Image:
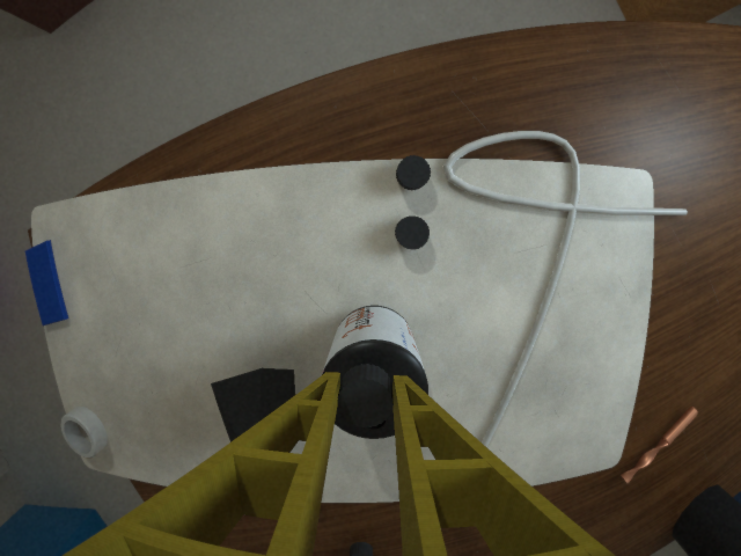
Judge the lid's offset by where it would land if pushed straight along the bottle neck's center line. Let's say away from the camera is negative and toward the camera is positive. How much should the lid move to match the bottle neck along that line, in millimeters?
-13 mm
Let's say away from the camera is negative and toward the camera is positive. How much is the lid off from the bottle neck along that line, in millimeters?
+13 mm
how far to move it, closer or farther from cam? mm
farther, 13 mm
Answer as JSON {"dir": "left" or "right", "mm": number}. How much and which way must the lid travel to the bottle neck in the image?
{"dir": "right", "mm": 3}
